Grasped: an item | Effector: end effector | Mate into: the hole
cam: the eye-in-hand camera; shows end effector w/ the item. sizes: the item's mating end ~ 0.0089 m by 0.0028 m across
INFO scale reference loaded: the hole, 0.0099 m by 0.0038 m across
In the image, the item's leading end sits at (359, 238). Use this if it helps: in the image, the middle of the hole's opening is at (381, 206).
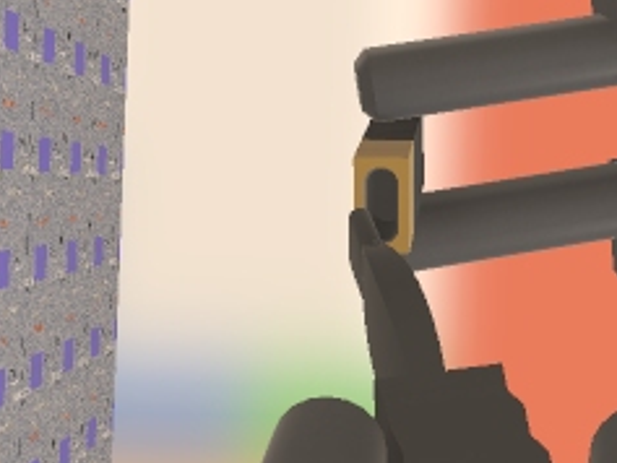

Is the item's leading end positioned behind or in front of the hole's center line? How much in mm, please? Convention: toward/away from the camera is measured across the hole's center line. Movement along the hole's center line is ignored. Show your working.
Tip at (359, 238), hole at (381, 206)
Gap along the axis ≈ 8.3 mm
Pushed straight in, it lands at (366, 217)
Its miss has a component of 15.6 px away from the viewer
Scale that way ≈ 7.12 px/mm
Offset = 15.6 / 7.12 = 2.2 mm
Answer: 2.2 mm behind
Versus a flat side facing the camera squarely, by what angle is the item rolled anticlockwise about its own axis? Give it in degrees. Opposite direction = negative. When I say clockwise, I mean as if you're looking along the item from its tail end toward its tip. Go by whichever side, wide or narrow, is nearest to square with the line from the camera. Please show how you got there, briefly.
Across its tip, its midline runs from (349, 239) to (369, 237)
Square to the camera, that would run from (349, 242) to (369, 234)
So it's rolled about 18° clockwise
Answer: -18
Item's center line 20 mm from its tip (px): (391, 319)
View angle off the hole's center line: 18°
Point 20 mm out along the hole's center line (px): (364, 258)
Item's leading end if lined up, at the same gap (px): (375, 226)
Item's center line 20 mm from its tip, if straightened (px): (338, 298)
